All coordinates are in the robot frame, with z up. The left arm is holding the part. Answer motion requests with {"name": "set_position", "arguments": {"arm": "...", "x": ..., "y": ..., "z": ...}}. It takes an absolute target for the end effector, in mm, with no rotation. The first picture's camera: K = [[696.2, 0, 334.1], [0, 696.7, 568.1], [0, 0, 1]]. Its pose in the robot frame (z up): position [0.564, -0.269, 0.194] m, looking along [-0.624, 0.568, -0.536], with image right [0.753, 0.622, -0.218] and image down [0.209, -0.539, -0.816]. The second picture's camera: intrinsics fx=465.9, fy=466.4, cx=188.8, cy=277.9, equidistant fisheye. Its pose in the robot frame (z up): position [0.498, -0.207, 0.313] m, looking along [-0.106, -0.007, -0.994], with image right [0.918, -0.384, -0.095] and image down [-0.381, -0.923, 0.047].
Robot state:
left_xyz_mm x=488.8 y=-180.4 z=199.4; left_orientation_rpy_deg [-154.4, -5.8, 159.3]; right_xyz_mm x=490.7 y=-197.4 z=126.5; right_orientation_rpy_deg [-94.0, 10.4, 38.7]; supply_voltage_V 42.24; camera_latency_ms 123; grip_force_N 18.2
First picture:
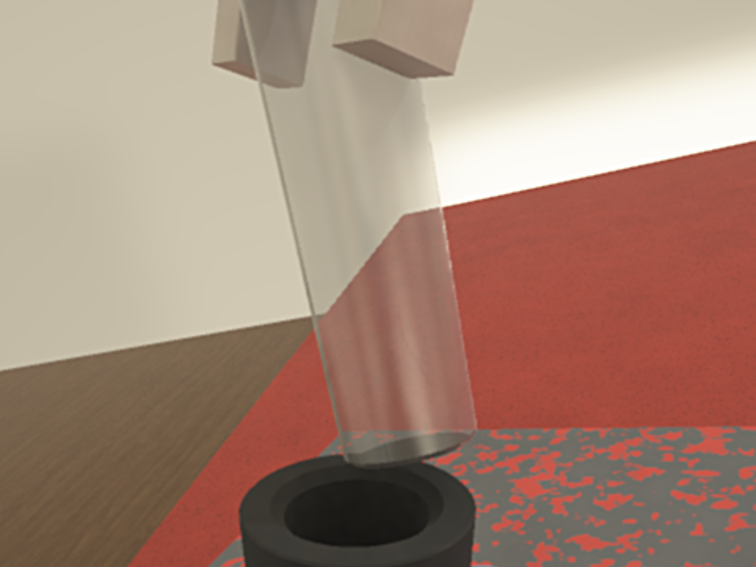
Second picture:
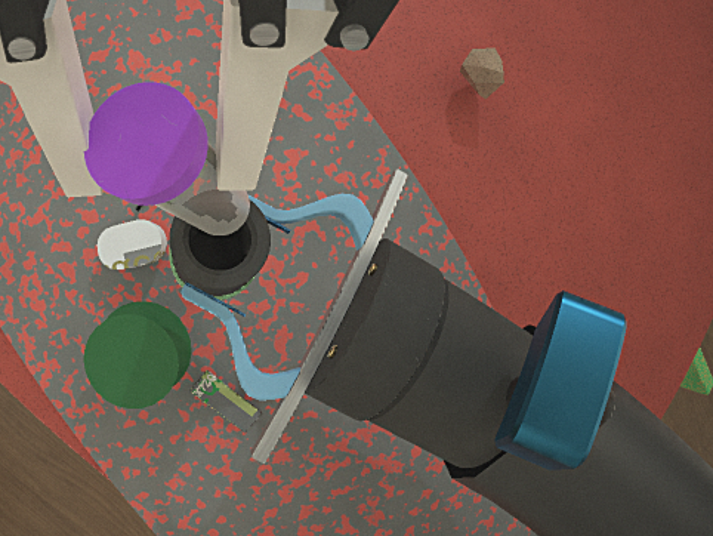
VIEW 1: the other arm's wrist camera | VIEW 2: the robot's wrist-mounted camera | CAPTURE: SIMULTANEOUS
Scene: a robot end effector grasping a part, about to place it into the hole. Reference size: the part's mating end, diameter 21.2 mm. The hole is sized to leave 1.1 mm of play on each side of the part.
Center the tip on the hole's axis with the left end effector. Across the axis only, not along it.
{"name": "set_position", "arguments": {"arm": "left", "x": 485.3, "y": -189.8, "z": 201.0}}
